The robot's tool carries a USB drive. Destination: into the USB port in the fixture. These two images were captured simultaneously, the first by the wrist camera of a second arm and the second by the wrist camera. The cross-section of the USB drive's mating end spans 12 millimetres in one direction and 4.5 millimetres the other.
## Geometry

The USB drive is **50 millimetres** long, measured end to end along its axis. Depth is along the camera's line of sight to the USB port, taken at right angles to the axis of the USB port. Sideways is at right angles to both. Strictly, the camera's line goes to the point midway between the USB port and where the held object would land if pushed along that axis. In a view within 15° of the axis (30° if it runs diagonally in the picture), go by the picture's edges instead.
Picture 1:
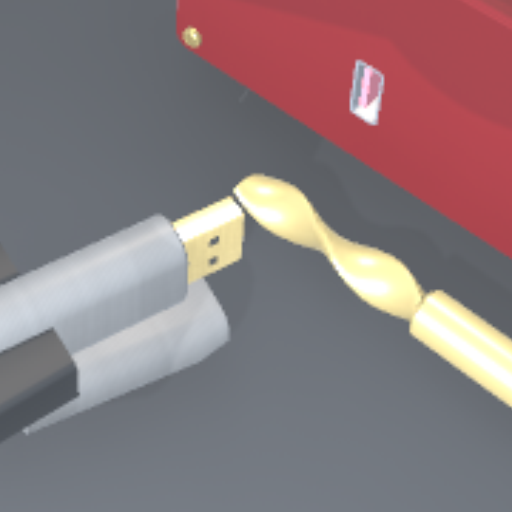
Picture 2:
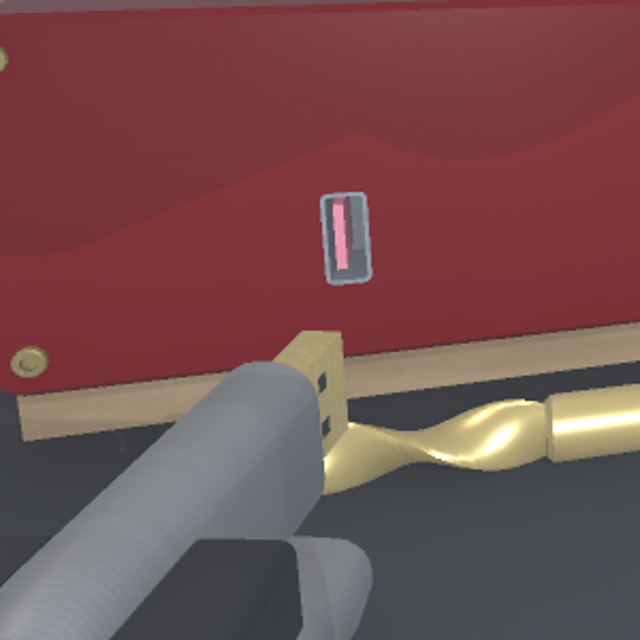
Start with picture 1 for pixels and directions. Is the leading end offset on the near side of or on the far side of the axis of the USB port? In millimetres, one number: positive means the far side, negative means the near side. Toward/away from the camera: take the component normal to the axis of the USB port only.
3.4
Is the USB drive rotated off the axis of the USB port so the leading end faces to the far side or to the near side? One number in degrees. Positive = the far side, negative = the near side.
-8.4
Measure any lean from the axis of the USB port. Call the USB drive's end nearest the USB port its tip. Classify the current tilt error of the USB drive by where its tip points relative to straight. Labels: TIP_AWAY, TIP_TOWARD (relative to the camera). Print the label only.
TIP_TOWARD
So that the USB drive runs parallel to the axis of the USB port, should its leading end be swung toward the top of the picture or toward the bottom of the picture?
up
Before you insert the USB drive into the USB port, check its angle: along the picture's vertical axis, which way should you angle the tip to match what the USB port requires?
Up
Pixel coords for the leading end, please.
[236, 227]
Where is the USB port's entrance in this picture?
[366, 93]
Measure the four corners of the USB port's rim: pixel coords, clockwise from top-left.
[359, 62], [381, 76], [373, 123], [352, 109]
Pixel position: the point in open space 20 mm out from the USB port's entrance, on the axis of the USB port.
[295, 158]
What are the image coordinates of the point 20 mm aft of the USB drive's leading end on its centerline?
[129, 277]
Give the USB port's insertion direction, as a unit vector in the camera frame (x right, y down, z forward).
[0.64, -0.51, 0.57]
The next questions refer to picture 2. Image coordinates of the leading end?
[326, 379]
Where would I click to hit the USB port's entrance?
[346, 238]
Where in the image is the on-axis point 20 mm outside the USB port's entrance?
[333, 293]
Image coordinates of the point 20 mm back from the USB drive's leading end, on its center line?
[235, 480]
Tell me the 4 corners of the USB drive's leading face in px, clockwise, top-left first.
[301, 329], [342, 330], [349, 427], [310, 426]
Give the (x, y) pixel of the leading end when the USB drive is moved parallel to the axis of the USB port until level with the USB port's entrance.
[350, 263]
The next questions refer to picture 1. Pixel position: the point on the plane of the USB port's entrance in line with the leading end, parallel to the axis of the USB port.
[365, 108]
